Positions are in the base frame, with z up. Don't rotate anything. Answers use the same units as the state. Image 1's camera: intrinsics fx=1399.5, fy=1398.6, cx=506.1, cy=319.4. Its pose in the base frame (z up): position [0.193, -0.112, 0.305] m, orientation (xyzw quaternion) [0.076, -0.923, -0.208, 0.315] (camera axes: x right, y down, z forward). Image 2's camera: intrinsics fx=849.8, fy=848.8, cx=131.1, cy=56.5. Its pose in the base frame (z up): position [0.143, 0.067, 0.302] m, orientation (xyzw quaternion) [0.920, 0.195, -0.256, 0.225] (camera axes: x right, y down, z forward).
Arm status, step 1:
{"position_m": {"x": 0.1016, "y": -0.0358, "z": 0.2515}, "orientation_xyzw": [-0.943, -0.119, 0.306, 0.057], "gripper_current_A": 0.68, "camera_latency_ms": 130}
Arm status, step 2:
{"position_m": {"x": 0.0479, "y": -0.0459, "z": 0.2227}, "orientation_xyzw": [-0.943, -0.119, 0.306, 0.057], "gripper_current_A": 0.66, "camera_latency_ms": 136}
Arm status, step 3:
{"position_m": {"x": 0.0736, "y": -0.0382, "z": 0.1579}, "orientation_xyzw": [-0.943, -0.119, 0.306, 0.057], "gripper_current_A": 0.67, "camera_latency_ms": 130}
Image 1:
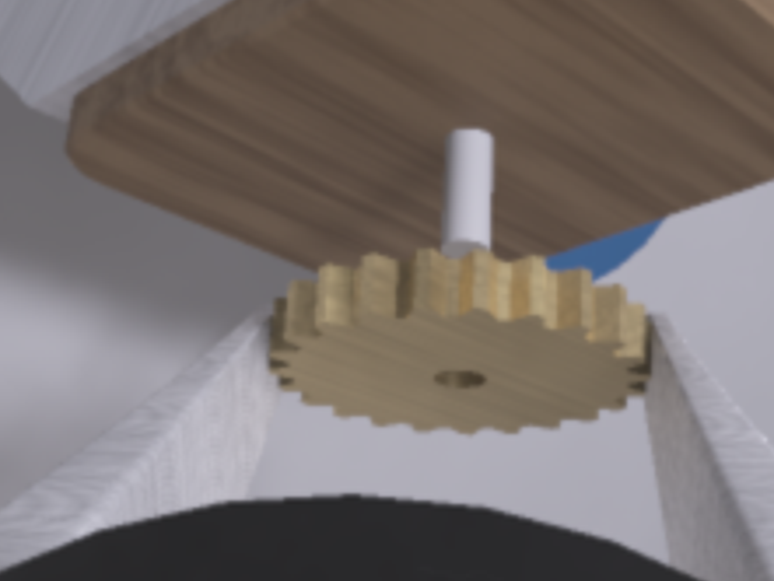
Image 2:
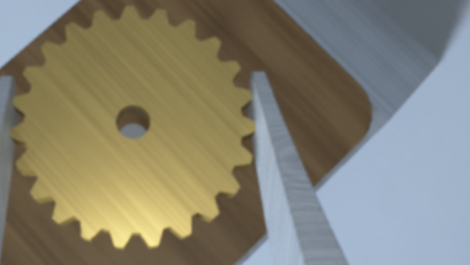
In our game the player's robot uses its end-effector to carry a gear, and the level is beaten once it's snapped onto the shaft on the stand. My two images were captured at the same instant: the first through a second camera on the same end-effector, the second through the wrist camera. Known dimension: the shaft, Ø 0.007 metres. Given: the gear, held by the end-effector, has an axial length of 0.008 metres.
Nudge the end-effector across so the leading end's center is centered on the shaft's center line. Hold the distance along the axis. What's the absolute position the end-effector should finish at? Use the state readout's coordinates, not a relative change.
{"x": 0.0735, "y": -0.0382, "z": 0.1579}
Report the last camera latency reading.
130 ms
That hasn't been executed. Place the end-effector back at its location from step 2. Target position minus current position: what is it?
{"x": -0.0257, "y": -0.0077, "z": 0.0648}
